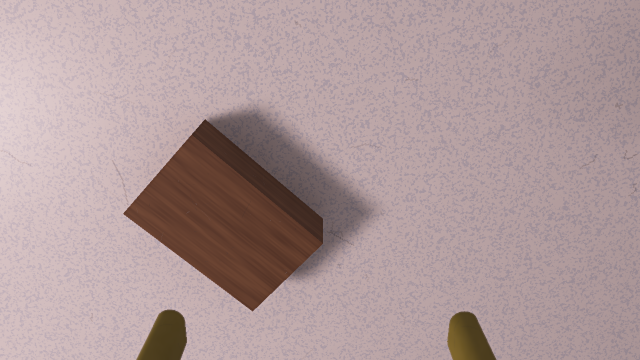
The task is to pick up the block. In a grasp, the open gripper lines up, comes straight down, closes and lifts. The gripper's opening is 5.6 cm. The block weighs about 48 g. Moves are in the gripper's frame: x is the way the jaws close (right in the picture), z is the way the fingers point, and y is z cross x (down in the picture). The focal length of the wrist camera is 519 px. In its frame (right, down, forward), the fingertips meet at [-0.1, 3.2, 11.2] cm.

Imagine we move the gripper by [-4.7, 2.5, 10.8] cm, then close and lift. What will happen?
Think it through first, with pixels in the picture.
Open fingertips: [142, 221] and [273, 222]
Their height above the table: 1.8 cm
Way in: a finger hits the block at [277, 237].
Answer: A finger hits the block on the way in.
